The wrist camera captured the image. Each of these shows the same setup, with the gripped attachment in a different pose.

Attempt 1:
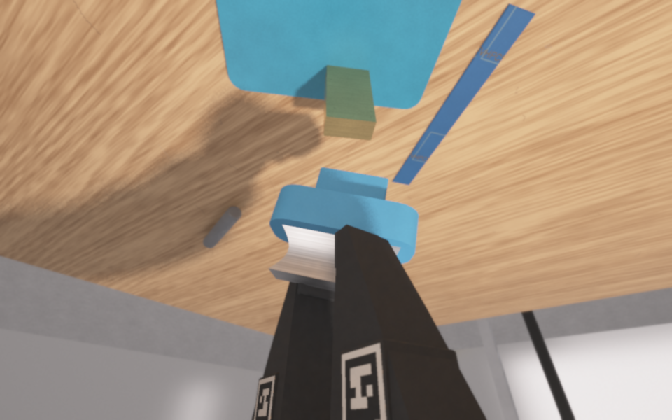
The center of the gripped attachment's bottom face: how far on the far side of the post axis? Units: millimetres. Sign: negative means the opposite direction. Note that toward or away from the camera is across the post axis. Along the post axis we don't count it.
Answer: 2.4
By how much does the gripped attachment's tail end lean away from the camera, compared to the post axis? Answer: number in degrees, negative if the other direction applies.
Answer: 8.2
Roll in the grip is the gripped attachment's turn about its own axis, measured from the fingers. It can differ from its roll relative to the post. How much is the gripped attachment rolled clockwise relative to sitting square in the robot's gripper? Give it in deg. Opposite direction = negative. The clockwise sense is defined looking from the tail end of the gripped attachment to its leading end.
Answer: -31.1
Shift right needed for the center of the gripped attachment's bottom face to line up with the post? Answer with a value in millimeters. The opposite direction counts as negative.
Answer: -0.5
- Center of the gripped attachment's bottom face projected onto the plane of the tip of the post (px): [350, 132]
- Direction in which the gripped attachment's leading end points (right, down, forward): [0.21, -0.87, 0.44]

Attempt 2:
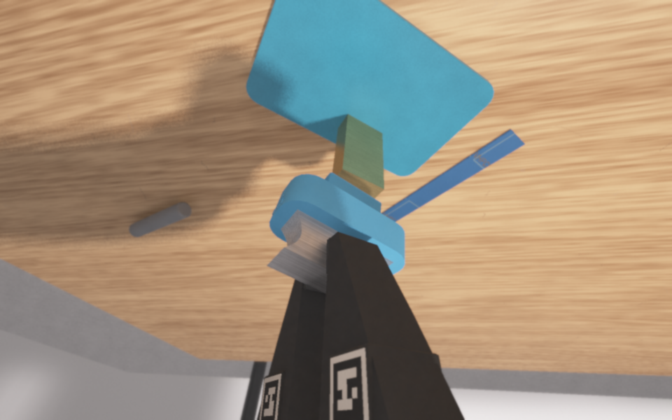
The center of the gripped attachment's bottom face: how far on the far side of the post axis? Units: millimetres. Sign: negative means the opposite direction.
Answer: -4.8
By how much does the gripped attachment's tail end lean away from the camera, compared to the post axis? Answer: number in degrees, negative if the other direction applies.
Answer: -4.1
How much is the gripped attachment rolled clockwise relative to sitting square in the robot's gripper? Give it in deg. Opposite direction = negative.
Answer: -0.2
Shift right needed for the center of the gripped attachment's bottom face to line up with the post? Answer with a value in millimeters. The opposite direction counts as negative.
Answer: 4.5
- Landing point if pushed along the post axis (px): [349, 179]
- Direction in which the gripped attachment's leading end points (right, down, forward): [0.16, -0.71, 0.69]

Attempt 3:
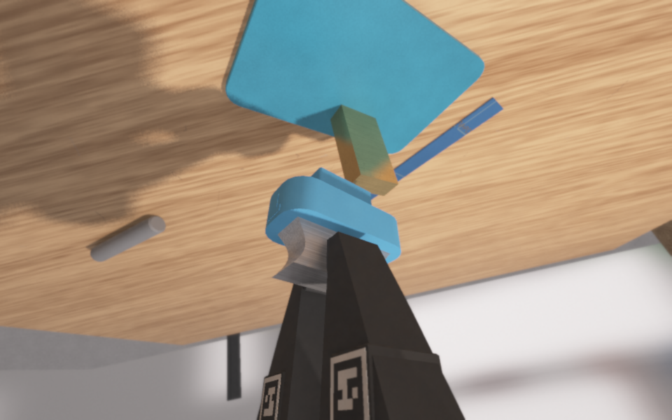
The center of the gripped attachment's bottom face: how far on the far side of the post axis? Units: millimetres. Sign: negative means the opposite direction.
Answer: -14.2
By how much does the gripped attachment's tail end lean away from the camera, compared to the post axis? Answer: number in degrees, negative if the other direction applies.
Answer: -9.0
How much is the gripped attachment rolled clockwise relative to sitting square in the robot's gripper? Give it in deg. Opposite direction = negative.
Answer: 4.7
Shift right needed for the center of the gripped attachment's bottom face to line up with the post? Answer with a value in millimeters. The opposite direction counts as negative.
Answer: 17.6
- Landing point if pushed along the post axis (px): [334, 180]
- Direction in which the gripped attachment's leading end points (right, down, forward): [0.00, -0.81, 0.59]

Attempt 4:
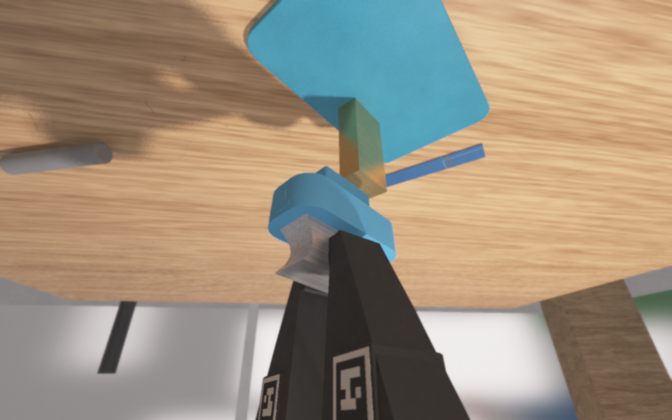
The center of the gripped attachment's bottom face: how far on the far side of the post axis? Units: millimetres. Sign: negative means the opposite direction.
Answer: -10.6
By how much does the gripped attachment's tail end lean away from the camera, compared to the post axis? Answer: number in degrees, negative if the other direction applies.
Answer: -8.0
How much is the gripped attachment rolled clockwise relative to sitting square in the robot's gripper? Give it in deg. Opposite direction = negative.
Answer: 14.0
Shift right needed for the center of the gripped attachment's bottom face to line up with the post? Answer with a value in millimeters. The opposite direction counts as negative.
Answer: 13.5
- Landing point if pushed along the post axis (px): [336, 175]
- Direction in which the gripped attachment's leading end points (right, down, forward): [0.00, -0.81, 0.59]

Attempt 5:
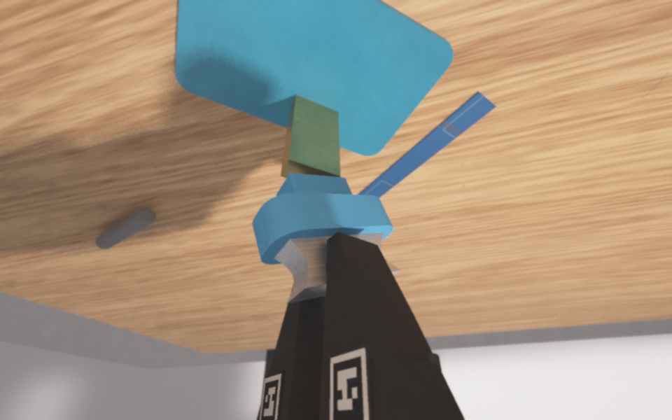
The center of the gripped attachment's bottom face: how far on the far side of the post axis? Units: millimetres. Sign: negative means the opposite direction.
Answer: -0.7
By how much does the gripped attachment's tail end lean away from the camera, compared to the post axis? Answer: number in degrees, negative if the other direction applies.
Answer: 6.7
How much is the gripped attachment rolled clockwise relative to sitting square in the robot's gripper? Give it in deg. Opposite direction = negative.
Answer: -0.8
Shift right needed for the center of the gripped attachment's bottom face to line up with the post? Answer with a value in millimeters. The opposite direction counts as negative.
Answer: -0.6
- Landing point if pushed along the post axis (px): [311, 175]
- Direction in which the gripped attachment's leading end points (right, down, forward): [-0.33, -0.84, 0.43]

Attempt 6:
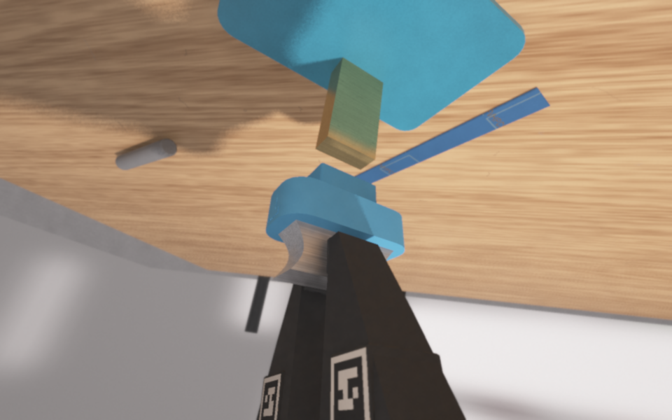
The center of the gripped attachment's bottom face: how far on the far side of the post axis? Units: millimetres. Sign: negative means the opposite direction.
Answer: 4.4
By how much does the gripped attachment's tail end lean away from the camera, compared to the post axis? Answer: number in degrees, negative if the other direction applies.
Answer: -5.7
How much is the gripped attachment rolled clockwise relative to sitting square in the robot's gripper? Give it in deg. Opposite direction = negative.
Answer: 1.5
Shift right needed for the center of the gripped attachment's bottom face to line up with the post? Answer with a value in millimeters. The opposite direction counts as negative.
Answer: 0.2
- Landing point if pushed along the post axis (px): [344, 159]
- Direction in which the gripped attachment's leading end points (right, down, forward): [0.03, -0.87, 0.50]

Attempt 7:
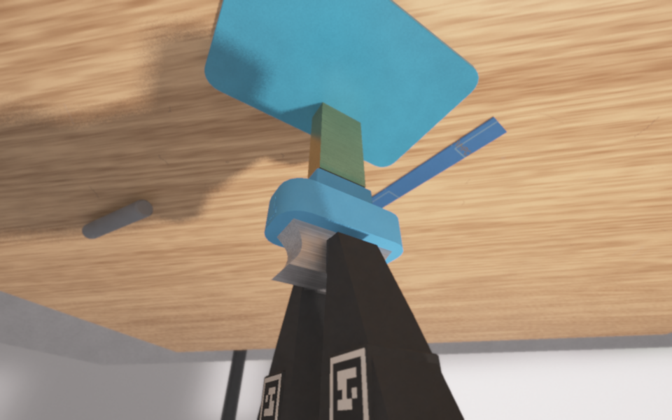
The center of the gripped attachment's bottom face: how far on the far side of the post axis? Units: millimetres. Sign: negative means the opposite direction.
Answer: 0.0
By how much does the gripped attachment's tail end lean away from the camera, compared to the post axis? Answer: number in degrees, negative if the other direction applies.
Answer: 0.0
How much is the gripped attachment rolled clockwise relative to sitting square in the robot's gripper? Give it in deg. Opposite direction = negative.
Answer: 0.0
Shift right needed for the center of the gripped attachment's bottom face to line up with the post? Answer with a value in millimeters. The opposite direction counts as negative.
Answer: 0.0
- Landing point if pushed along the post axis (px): [336, 184]
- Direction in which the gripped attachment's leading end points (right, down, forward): [0.00, -0.81, 0.59]

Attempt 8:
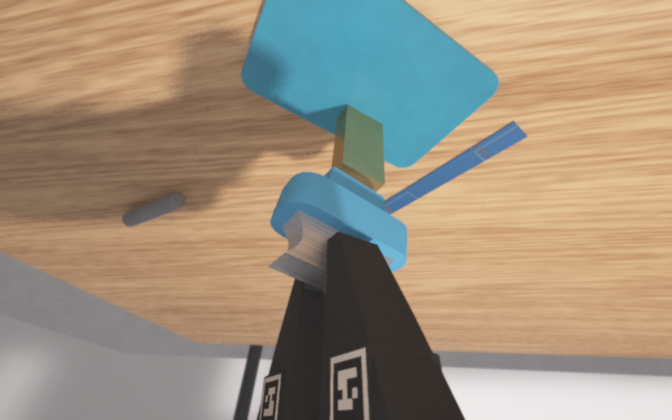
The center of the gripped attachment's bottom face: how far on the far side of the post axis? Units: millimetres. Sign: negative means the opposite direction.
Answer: -5.4
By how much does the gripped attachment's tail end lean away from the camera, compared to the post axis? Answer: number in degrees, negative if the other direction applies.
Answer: -1.2
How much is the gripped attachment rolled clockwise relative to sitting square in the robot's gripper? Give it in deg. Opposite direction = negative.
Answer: 1.0
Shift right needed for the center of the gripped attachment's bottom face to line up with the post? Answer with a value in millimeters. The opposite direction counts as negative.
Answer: 3.3
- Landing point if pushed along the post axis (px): [351, 173]
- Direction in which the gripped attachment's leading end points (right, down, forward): [0.18, -0.77, 0.61]
